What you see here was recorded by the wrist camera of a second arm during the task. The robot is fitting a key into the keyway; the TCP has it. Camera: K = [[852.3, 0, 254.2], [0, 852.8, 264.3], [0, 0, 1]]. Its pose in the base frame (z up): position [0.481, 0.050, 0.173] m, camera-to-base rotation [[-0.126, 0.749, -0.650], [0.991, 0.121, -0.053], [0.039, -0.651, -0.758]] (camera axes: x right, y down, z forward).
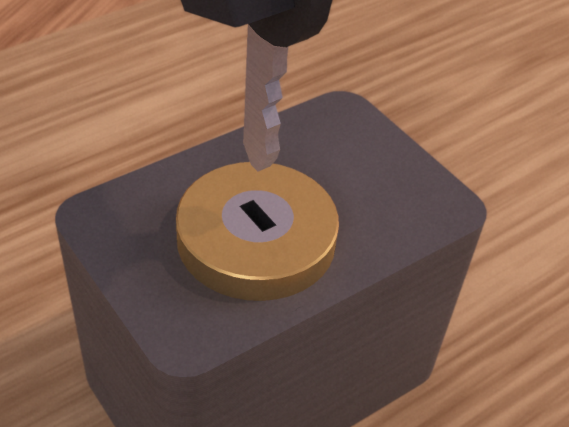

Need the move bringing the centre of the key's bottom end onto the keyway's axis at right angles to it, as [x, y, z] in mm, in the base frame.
[0.0, 0.0, 0.0]

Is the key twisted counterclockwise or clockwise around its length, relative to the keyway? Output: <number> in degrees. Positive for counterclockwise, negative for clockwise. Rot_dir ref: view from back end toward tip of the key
0

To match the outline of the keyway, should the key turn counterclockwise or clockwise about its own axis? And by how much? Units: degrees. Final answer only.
0 degrees
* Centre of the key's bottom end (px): (260, 165)
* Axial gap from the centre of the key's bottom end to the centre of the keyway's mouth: 12.5 mm

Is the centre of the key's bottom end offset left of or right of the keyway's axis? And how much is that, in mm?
0.0 mm
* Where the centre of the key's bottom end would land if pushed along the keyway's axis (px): (257, 215)
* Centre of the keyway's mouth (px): (257, 215)

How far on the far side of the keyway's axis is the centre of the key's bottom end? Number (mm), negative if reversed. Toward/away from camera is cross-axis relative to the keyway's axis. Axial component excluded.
0.0

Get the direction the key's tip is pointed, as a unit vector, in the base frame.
[0.00, 0.00, -1.00]
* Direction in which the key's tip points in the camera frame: [-0.04, 0.65, 0.76]
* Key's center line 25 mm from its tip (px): (267, 42)
